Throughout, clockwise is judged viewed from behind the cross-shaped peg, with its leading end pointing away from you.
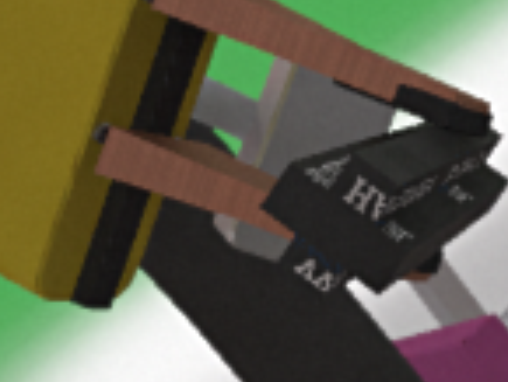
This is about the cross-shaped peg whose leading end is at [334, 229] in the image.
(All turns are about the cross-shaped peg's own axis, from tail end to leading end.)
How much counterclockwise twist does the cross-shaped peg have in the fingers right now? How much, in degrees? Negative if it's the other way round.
16
